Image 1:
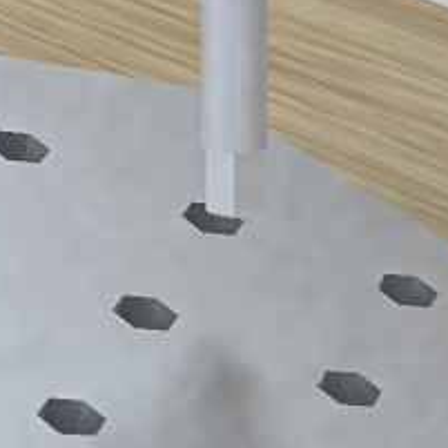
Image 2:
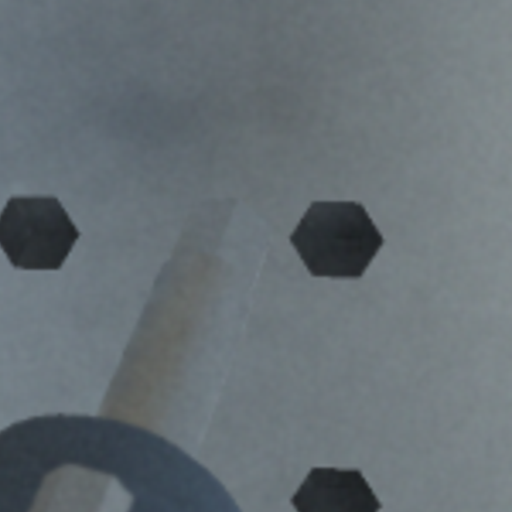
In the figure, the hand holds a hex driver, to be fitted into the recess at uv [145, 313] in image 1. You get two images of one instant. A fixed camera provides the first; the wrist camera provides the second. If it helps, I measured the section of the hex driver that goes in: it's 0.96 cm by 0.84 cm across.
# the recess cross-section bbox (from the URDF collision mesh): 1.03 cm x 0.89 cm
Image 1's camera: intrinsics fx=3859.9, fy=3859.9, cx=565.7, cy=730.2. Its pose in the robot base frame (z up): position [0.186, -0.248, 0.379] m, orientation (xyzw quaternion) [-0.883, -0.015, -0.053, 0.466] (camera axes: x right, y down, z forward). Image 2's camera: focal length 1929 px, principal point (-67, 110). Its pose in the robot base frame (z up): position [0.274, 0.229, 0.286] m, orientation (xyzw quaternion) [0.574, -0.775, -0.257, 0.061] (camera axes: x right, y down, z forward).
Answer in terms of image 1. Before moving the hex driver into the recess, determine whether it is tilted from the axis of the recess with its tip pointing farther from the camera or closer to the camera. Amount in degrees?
14° closer

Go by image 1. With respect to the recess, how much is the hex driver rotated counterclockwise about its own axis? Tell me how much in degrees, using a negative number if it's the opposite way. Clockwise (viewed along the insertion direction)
+14

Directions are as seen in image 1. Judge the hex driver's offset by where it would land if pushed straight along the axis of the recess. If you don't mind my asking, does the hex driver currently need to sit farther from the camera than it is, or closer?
closer

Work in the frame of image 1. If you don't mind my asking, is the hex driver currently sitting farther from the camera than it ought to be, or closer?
farther

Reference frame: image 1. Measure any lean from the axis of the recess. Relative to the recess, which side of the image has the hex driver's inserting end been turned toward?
Right

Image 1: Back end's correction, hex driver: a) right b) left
a
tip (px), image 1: (235, 210)
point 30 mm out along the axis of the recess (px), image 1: (188, 139)
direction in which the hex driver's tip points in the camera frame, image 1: [-0.03, 0.92, 0.38]
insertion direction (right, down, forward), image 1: [-0.27, 0.77, 0.57]
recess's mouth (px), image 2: (336, 239)
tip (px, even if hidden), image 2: (230, 229)
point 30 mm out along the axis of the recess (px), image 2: (329, 358)
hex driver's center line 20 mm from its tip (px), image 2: (177, 358)
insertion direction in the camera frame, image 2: [0.21, -0.31, 0.93]
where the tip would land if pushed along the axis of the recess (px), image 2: (240, 175)
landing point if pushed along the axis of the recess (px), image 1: (212, 299)

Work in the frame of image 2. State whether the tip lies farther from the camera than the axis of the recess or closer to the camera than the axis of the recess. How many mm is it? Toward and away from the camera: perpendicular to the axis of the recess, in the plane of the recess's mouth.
6.0 mm closer
